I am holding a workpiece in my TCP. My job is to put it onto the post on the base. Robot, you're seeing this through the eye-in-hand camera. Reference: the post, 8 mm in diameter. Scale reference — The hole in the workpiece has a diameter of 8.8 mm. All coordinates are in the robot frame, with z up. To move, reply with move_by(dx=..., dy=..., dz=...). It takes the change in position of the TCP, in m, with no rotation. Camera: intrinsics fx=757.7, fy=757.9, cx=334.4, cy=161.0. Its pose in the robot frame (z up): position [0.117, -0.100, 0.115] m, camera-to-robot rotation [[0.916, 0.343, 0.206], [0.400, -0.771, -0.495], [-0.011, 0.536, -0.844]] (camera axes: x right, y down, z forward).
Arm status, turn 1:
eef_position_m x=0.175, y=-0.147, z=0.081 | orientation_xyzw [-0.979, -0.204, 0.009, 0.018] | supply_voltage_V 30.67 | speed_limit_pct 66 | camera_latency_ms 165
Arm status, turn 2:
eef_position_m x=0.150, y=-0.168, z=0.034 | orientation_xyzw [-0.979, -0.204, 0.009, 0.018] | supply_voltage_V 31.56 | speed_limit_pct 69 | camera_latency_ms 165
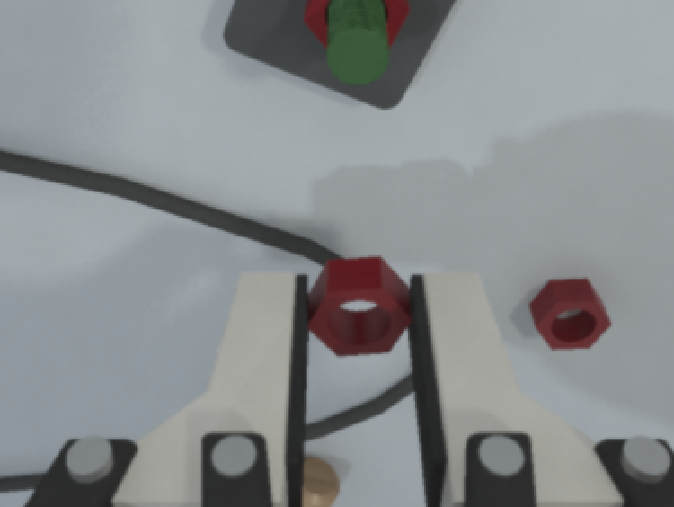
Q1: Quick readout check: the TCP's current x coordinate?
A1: 0.150
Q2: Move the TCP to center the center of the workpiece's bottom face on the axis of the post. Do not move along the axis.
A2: move_by(dx=-0.015, dy=0.033, dz=0.000)
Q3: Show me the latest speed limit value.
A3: 69%
